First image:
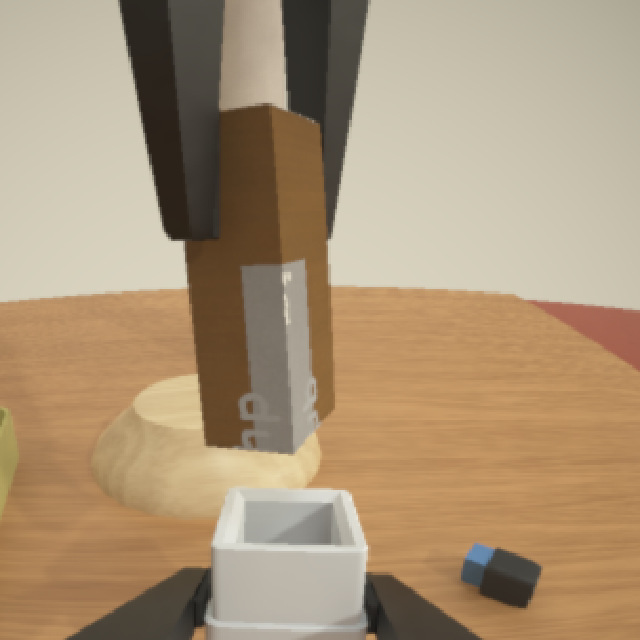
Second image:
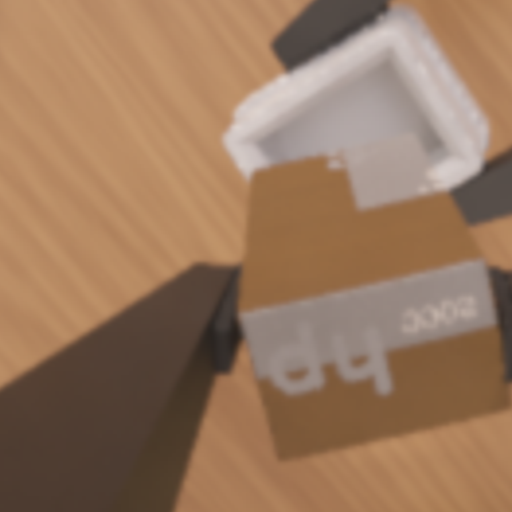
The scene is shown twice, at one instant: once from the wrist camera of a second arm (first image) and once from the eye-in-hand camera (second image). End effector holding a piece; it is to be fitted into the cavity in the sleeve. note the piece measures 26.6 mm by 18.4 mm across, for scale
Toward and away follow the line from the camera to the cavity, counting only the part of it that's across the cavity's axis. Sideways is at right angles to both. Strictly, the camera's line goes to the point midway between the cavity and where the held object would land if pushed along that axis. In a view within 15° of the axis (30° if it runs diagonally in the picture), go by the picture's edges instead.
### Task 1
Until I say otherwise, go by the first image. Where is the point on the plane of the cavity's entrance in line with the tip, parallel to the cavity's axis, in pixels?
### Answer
(272,512)
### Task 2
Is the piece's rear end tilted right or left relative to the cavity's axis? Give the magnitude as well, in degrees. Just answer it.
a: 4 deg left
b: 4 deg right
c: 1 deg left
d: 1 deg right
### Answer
a
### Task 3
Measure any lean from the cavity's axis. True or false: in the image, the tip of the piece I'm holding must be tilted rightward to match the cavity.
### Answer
False
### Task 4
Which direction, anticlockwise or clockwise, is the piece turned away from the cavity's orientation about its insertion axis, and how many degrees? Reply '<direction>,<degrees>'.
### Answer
clockwise,21
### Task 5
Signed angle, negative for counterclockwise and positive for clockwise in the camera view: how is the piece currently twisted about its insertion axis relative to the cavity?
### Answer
21°
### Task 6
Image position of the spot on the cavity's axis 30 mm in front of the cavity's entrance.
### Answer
(292,374)
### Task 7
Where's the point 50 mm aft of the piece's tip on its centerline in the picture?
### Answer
(256,180)
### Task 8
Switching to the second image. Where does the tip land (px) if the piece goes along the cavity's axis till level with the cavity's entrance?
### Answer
(357,172)
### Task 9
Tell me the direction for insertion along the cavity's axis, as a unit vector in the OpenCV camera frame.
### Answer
[0.14, -0.19, 0.97]
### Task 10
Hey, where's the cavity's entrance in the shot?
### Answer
(351,152)
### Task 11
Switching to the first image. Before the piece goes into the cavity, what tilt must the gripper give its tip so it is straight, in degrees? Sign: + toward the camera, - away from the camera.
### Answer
+9°
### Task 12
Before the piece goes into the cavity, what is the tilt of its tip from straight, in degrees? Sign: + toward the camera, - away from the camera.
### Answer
-9°
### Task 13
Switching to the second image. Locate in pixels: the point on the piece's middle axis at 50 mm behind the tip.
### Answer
(370,323)
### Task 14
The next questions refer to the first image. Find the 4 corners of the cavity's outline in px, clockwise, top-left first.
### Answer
(244,492), (332,494), (344,541), (234,538)
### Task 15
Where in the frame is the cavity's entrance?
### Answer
(289,514)
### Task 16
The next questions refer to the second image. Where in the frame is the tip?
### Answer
(344,204)
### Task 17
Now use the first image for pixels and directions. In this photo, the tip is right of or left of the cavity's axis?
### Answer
left
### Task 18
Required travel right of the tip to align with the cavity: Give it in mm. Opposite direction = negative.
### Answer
4
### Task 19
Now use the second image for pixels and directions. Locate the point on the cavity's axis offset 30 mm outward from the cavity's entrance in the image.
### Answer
(329,203)
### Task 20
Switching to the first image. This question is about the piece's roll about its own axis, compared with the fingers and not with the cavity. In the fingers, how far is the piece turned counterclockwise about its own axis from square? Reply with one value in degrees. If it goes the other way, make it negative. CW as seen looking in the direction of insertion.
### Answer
13
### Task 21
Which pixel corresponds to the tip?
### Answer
(274,426)
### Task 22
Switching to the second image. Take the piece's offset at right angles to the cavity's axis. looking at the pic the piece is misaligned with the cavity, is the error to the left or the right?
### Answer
to the right
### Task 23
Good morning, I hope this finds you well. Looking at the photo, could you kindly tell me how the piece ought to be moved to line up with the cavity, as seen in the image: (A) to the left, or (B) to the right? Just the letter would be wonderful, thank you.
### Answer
A
